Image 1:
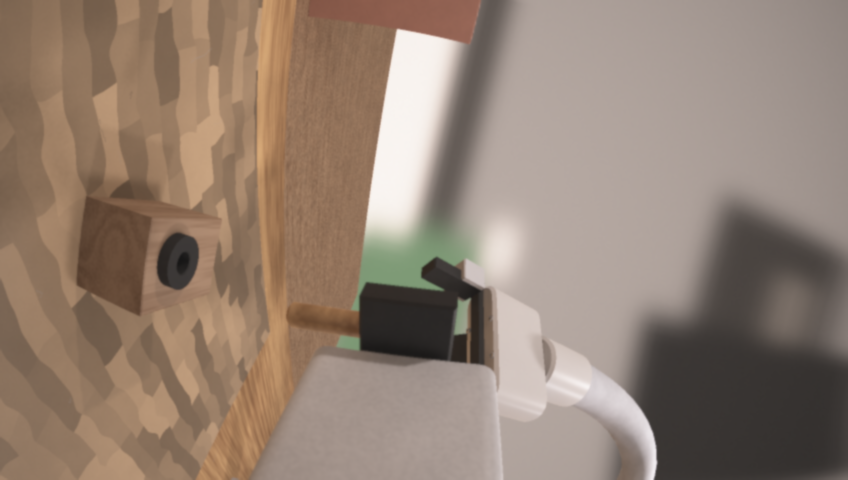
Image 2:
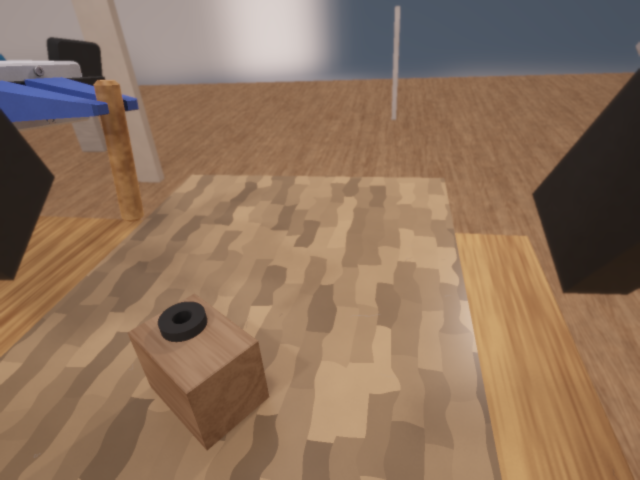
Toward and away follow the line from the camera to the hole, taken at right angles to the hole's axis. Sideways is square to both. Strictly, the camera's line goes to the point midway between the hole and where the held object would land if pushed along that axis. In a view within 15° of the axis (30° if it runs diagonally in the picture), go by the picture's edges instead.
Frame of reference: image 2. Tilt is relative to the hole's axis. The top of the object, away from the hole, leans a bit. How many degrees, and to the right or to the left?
7° to the right
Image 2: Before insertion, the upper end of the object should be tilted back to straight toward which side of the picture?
Left
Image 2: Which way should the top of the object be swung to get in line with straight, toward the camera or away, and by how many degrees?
Toward the camera, 5°
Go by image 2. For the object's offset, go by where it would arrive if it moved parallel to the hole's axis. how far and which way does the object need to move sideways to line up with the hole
6.9 mm right
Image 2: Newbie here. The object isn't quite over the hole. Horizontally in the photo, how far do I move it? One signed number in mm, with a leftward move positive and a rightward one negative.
-6.9 mm
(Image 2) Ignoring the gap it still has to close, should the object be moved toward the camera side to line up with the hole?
Yes
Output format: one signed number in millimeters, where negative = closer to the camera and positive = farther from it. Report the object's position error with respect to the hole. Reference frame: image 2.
9.4
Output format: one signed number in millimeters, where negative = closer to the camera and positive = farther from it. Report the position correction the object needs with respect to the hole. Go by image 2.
-9.4
